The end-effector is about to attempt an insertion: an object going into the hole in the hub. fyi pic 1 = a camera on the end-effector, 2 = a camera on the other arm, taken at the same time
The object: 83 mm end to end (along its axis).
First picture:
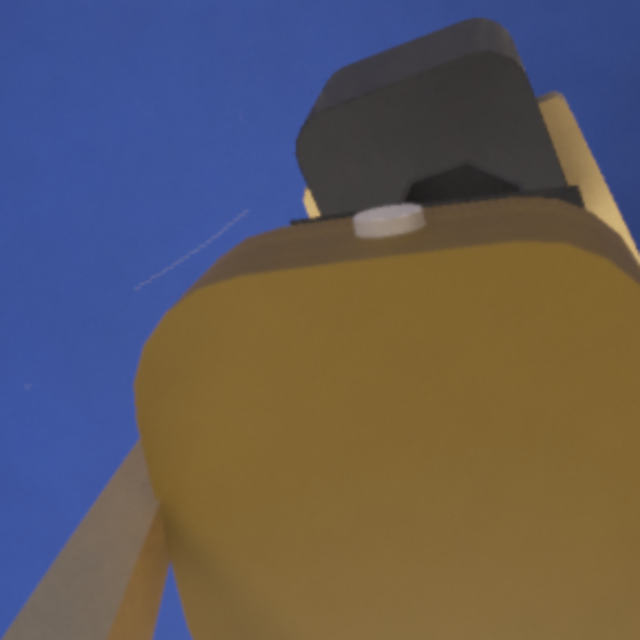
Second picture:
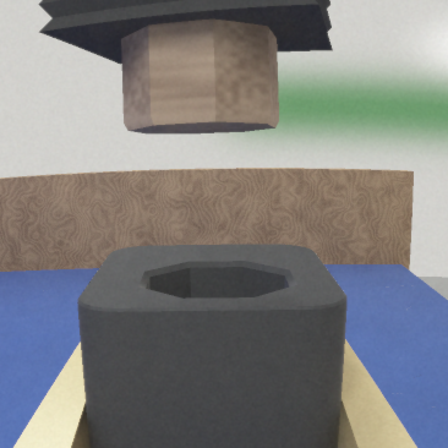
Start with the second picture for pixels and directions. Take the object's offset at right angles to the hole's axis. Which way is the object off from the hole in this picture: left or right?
left

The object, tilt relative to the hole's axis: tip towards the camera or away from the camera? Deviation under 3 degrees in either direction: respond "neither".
Towards

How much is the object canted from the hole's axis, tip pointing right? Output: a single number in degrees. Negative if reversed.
0.9
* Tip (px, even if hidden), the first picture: [453, 288]
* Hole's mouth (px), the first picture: [464, 236]
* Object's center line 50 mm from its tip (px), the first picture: [435, 392]
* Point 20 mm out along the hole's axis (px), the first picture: [465, 271]
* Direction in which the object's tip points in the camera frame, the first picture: [0.09, -0.41, 0.91]
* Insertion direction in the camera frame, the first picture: [0.04, -0.48, 0.87]
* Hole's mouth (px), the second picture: [217, 277]
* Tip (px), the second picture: [202, 128]
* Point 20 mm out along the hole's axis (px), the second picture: [216, 164]
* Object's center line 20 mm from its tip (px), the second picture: [199, 15]
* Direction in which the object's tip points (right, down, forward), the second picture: [0.03, 0.97, 0.25]
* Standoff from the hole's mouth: 26.3 mm
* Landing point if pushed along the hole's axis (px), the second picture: [205, 277]
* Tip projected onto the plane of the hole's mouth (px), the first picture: [452, 240]
